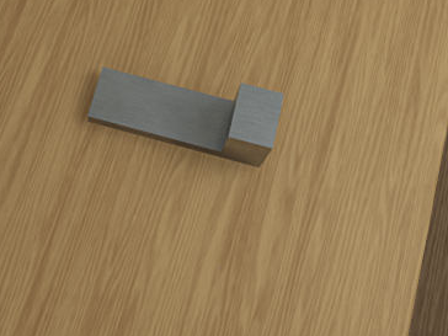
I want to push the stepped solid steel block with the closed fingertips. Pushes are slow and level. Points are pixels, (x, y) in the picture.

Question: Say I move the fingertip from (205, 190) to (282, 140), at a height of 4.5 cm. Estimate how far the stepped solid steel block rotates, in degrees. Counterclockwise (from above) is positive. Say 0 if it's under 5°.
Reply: 18
